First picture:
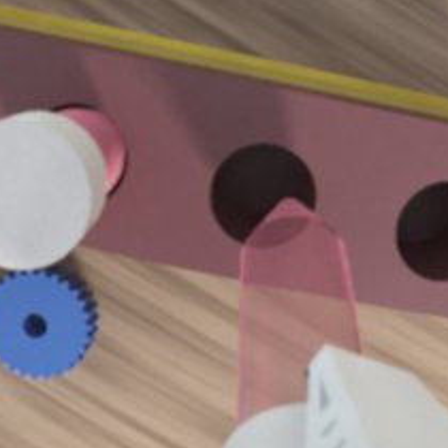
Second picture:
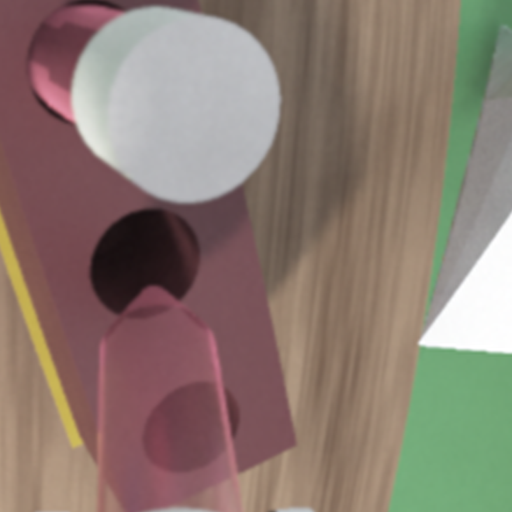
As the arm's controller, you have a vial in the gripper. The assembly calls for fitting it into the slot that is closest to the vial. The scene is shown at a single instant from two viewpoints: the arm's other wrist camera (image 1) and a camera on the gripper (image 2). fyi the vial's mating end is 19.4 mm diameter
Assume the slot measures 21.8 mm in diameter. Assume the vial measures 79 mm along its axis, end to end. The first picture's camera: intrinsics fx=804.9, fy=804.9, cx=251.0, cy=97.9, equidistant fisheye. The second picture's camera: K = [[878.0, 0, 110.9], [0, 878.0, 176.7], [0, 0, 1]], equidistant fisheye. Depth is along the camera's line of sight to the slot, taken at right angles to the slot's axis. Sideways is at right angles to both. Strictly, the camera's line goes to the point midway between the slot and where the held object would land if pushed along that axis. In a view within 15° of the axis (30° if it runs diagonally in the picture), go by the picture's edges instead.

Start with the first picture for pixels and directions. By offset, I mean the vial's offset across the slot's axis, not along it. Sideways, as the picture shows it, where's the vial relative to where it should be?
Too far right
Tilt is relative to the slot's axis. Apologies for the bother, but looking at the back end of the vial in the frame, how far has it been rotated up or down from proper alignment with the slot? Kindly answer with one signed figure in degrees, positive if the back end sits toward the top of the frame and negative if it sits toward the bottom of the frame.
-21°
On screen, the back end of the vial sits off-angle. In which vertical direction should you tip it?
Up
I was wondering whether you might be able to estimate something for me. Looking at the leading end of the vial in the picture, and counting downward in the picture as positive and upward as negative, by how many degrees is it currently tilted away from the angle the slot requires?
-21°
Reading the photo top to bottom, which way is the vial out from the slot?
Toward the bottom
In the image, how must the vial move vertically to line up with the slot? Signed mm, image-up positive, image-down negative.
+2.1 mm
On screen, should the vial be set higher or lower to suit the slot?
higher
